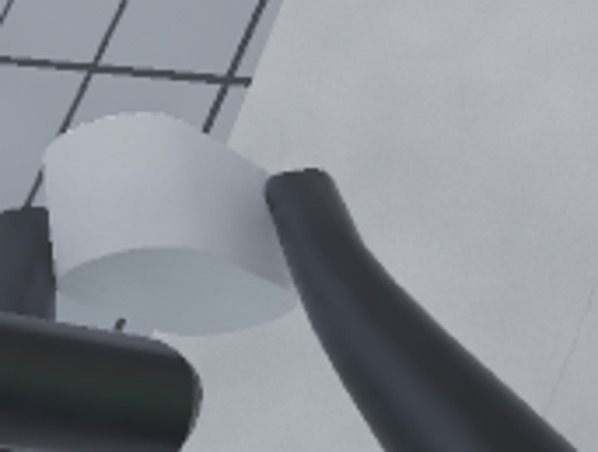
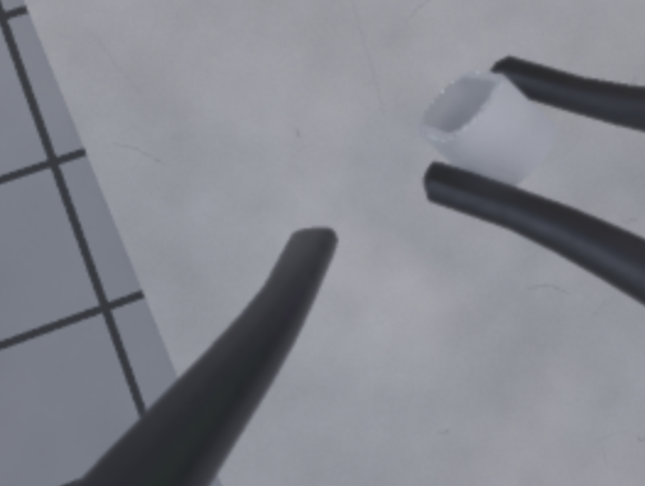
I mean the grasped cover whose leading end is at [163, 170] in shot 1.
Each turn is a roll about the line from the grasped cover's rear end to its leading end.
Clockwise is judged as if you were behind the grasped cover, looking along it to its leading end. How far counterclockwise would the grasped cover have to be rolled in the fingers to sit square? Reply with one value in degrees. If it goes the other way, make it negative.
-29
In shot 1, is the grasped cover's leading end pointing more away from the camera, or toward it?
Away
